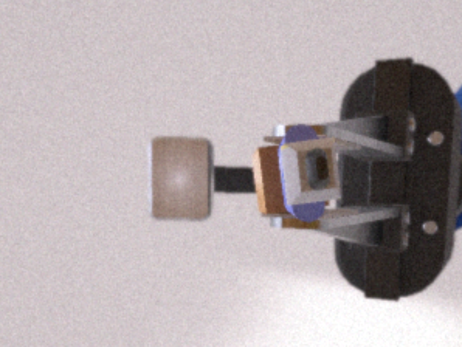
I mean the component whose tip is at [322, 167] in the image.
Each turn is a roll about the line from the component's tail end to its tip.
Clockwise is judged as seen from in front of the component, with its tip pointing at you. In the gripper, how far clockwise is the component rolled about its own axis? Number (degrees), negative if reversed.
-8

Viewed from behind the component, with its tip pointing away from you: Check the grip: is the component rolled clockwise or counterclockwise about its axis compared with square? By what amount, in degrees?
8 deg clockwise

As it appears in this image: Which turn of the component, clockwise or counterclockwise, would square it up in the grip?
Clockwise

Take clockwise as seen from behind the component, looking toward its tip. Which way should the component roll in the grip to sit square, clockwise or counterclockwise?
Counterclockwise

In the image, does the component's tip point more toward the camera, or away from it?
Toward
